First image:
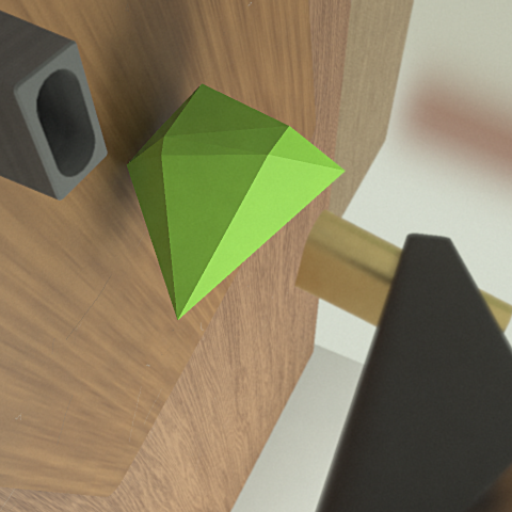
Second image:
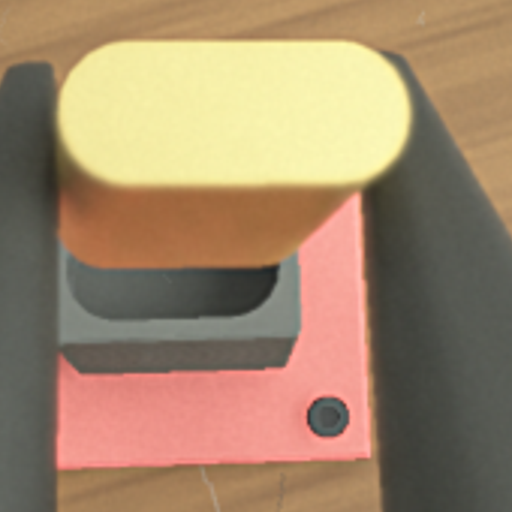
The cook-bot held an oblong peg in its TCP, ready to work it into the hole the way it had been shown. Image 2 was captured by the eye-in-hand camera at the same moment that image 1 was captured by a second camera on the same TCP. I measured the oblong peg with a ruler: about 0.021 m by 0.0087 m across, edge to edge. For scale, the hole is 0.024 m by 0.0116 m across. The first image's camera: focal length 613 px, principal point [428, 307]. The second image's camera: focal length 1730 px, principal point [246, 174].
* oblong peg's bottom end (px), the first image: [309, 249]
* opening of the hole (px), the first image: [68, 126]
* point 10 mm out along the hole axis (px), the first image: [116, 146]
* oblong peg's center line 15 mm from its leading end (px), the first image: [379, 284]
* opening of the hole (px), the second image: [172, 267]
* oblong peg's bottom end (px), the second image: [184, 214]
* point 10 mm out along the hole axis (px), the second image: [170, 253]
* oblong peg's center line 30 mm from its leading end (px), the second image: [220, 142]
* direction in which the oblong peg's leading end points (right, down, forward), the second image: [-0.11, 0.18, 0.98]
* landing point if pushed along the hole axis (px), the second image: [193, 297]
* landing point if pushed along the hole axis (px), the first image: [59, 145]

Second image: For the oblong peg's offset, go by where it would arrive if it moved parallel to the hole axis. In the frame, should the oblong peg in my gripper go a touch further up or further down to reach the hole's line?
up

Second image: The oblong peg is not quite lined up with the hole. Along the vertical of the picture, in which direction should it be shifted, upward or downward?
Upward

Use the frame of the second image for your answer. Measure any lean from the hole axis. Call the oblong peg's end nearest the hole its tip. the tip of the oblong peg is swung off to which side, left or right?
left

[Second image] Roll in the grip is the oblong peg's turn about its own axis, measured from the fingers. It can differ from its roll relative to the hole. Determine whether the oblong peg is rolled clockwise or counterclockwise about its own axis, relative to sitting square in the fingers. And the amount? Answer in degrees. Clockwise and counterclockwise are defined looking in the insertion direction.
0°

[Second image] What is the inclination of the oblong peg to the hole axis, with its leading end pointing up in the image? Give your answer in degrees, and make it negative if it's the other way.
1

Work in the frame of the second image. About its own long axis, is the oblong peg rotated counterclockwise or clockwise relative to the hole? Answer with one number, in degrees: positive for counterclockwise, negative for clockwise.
0

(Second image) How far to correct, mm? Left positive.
2.3 mm

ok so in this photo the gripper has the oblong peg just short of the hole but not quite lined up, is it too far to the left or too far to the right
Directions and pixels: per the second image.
too far to the right
